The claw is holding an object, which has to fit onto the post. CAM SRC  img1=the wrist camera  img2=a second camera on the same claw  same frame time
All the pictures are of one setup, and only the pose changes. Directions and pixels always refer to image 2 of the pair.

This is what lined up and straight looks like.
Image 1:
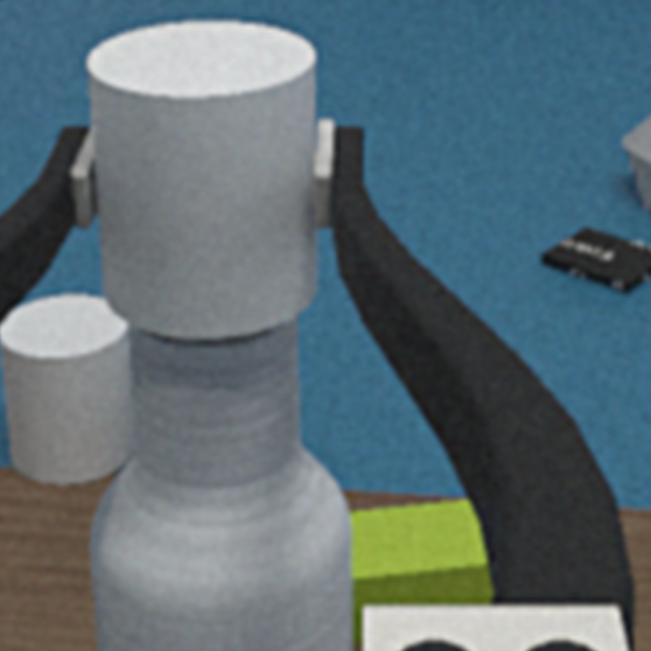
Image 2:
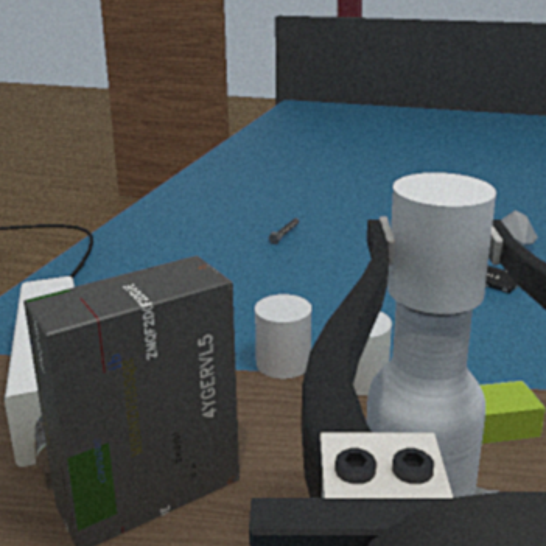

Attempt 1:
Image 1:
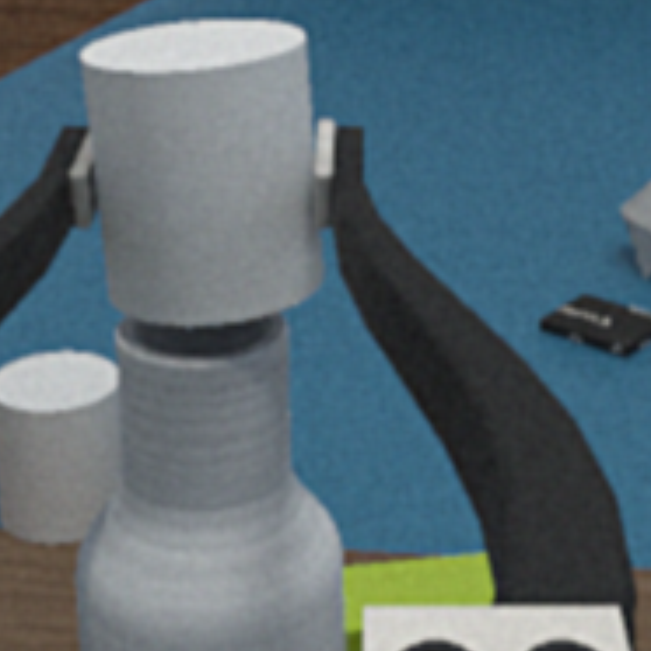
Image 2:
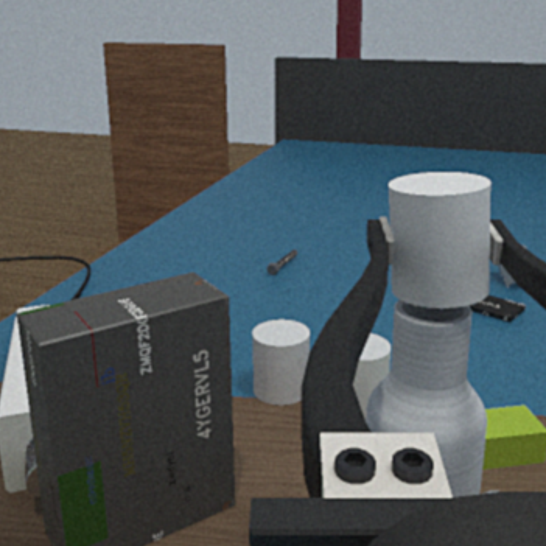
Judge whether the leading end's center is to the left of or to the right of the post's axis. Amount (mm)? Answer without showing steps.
1.6 mm right

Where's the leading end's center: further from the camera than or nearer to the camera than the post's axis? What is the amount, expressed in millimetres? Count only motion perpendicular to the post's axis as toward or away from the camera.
1.8 mm further

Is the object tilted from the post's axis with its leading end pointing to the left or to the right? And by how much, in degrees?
4° right

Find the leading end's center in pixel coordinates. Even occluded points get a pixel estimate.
(439, 290)

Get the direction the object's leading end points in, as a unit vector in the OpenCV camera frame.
[0.07, 0.96, 0.27]

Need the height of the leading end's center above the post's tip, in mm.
4.8

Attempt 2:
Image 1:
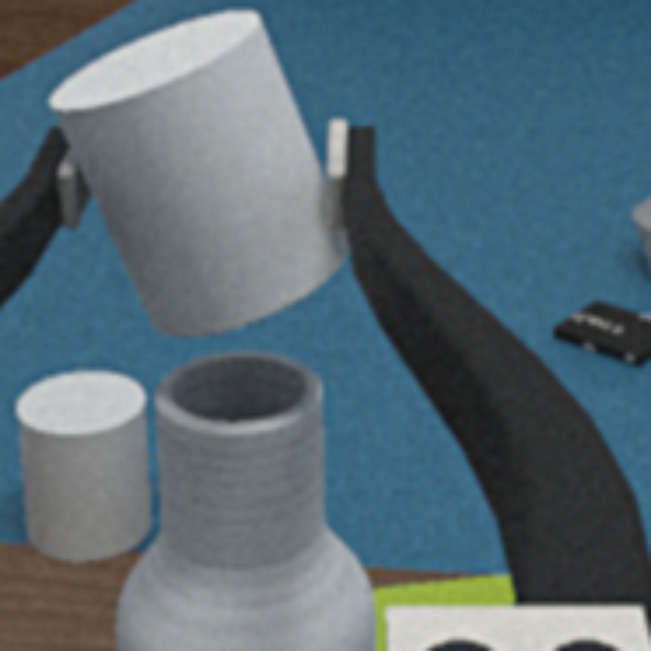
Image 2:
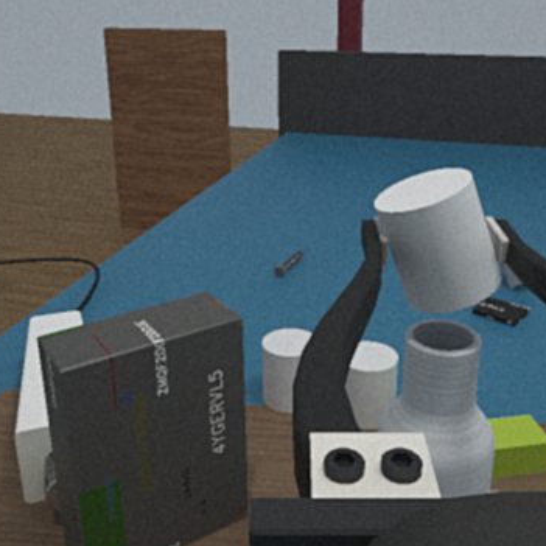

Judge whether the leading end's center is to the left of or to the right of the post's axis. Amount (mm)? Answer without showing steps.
1.9 mm right

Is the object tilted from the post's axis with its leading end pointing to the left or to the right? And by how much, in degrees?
20° right

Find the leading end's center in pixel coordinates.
(453, 287)

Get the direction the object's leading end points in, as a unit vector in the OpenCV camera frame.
[0.35, 0.89, 0.31]

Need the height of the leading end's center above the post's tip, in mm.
15.3

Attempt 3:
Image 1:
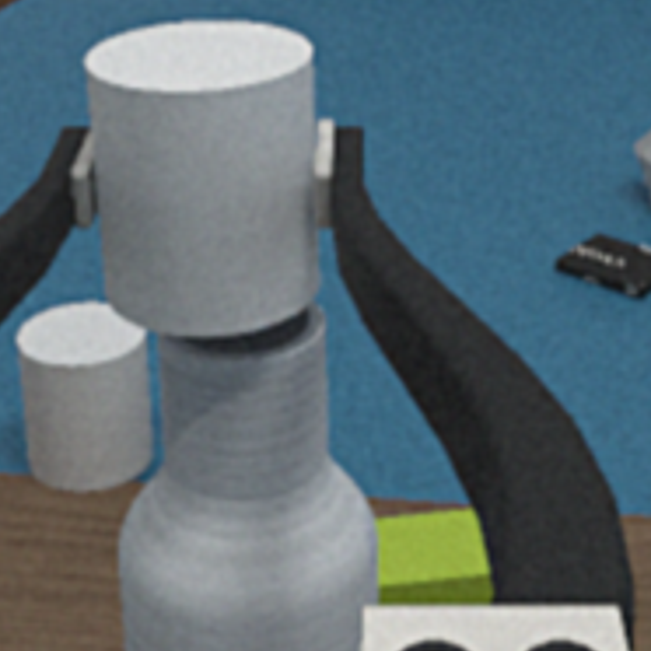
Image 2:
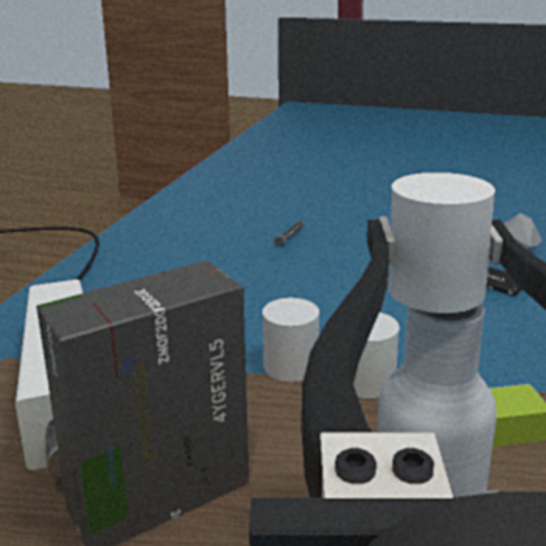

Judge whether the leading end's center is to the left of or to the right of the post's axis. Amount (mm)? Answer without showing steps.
3.0 mm left

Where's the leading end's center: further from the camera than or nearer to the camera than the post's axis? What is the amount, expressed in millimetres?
1.6 mm nearer

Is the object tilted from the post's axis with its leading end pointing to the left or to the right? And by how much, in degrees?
1° right

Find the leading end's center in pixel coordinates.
(436, 291)

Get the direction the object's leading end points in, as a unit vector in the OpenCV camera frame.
[0.02, 0.94, 0.35]

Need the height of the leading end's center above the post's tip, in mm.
5.0
